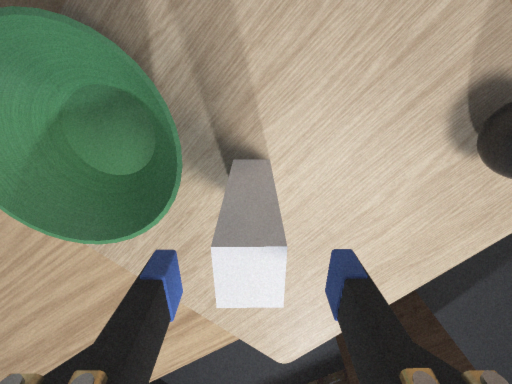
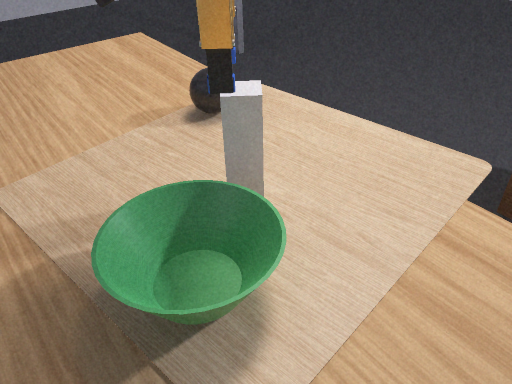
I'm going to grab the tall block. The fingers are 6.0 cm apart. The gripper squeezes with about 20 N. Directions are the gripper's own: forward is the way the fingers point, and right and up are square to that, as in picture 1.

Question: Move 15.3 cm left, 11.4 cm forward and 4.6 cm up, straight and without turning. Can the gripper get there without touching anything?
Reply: No.

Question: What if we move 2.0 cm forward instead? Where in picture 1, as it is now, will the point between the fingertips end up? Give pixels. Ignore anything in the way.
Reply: (254, 241)

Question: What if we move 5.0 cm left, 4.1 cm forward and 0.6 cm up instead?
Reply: (163, 210)

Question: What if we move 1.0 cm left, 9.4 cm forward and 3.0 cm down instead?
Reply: (242, 216)

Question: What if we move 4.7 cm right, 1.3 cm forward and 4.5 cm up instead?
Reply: (379, 154)

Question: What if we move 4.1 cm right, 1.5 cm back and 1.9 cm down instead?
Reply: (361, 336)

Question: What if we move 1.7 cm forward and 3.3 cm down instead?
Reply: (254, 295)

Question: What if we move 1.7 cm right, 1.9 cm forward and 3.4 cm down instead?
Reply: (285, 295)
